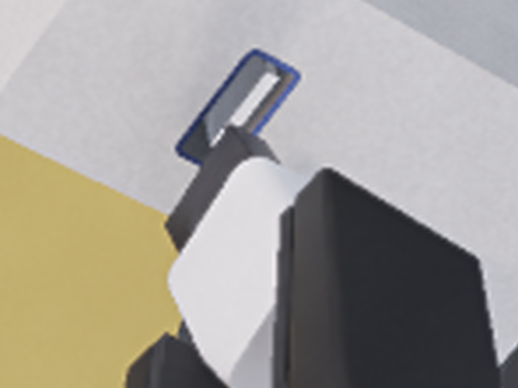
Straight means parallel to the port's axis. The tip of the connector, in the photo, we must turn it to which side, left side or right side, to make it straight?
right
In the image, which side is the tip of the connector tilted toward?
Left
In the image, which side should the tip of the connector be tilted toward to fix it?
Right
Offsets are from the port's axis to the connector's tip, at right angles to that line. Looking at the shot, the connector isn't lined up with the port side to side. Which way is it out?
Left
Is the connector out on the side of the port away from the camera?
Yes
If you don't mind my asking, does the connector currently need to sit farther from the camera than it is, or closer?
closer
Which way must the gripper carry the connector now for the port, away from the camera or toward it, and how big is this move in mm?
Toward the camera, 4.7 mm.
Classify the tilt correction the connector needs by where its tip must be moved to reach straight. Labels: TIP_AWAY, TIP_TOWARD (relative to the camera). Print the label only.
TIP_TOWARD
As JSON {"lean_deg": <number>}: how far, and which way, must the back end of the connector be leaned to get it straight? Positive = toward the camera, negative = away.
{"lean_deg": -8}
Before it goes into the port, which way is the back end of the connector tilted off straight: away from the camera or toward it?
The back end is tilted 8° toward the camera.
